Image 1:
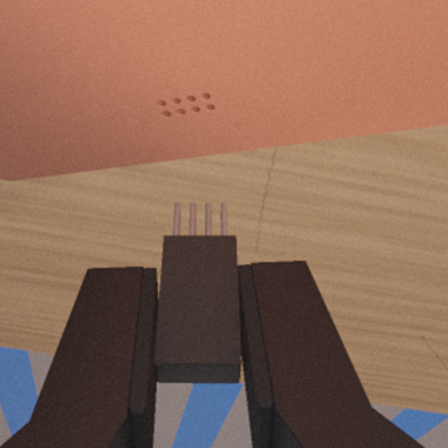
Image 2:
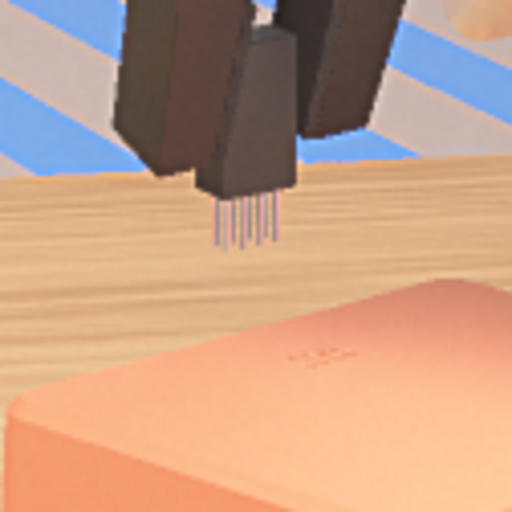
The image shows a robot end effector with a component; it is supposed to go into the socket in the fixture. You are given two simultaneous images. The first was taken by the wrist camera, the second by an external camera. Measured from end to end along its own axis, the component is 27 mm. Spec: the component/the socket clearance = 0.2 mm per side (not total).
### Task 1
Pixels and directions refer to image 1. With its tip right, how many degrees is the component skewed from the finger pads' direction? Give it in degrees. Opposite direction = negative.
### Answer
3
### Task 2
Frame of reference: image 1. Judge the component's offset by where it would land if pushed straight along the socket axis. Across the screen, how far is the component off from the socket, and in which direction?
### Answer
5 mm to the right
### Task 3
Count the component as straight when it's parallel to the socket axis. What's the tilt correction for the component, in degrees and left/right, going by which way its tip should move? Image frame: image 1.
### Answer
4° right
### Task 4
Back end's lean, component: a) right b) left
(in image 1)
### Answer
a
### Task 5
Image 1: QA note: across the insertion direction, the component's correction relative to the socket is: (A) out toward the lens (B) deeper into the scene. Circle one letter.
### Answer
A
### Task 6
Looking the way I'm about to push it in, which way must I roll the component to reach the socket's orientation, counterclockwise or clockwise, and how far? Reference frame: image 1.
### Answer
Counterclockwise, 16°.
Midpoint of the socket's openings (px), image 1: (185, 105)
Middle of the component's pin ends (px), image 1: (200, 208)
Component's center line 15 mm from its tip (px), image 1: (199, 291)
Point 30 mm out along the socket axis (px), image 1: (160, 269)
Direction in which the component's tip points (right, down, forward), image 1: [0.01, -0.68, 0.73]
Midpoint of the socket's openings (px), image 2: (322, 356)
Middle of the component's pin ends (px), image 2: (245, 243)
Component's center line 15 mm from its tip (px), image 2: (245, 127)
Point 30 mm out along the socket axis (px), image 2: (335, 116)
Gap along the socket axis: 11 mm
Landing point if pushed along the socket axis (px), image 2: (240, 330)
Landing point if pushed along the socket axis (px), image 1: (206, 157)
